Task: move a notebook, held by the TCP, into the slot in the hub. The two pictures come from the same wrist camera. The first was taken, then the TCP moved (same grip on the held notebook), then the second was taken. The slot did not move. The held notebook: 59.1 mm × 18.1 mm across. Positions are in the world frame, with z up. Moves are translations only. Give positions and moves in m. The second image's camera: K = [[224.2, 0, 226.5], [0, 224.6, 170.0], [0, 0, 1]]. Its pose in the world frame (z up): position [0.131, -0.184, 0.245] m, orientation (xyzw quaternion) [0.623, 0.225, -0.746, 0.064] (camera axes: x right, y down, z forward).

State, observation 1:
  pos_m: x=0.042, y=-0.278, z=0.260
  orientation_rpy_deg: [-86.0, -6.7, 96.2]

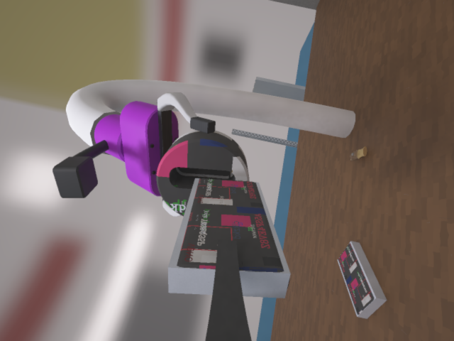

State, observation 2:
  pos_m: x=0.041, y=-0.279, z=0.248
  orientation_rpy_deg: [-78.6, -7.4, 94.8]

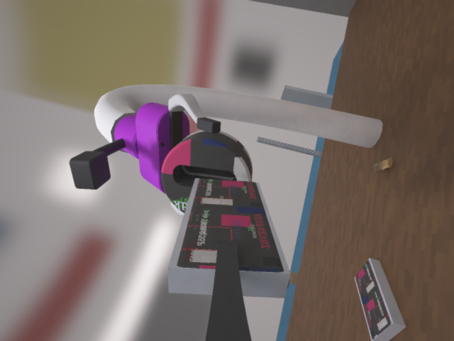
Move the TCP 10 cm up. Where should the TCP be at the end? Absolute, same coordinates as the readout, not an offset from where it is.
x=0.041, y=-0.279, z=0.348

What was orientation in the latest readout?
[-78.6, -7.4, 94.8]

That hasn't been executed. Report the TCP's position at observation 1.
x=0.042, y=-0.278, z=0.260
